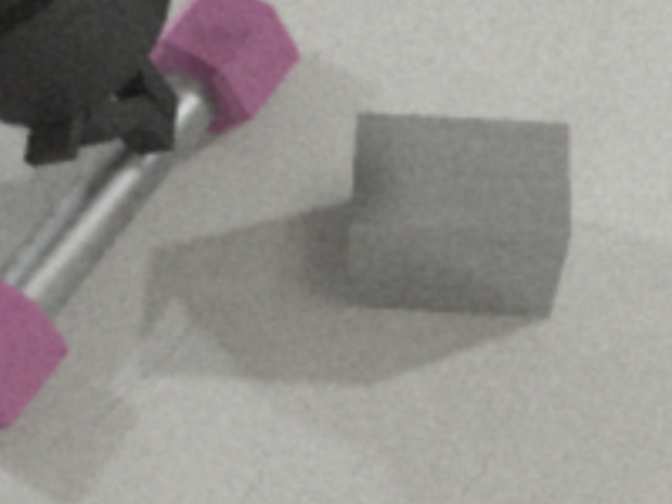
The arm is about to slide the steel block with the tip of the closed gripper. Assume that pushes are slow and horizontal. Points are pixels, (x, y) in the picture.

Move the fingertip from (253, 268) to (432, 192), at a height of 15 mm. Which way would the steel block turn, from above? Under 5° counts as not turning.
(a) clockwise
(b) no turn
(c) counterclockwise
a
